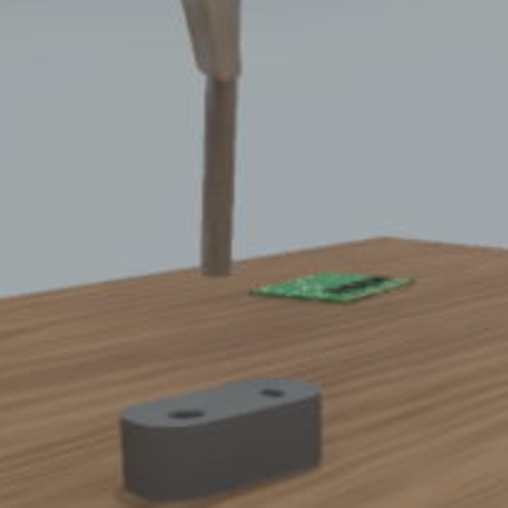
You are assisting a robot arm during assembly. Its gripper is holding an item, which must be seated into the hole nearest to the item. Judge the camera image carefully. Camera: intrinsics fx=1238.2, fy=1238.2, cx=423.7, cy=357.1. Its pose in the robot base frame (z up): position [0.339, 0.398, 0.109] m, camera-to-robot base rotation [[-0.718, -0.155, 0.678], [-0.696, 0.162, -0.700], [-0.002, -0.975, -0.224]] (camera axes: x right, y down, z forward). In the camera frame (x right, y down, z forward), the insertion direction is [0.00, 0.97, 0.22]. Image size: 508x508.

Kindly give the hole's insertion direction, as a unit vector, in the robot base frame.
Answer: [0.00, 0.00, -1.00]
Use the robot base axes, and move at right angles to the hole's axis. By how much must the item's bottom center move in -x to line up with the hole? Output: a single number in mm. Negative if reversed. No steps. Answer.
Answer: -5
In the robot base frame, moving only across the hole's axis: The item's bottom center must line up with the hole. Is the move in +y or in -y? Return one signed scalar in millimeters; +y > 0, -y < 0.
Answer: 8
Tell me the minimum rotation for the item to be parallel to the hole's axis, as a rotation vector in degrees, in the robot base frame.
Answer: [1, 9, 0]
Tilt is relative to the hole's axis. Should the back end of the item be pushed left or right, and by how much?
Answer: Left, 3.8°
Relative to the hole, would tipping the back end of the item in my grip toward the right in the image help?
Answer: No
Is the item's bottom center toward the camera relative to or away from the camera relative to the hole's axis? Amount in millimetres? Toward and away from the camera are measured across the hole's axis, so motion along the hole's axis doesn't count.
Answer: Can't tell exactly from this view: somewhere between 3 mm toward and 8 mm away. I'd look again from closer, or from another side.
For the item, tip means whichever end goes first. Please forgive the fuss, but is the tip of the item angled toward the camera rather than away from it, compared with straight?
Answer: No
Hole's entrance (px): (186, 413)
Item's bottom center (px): (215, 273)
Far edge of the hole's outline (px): (186, 408)
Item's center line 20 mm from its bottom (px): (218, 198)
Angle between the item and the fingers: 12.5°
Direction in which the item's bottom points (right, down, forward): [-0.09, 0.94, 0.34]
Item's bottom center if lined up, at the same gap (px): (179, 274)
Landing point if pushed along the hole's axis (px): (221, 411)
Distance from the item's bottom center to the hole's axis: 9 mm
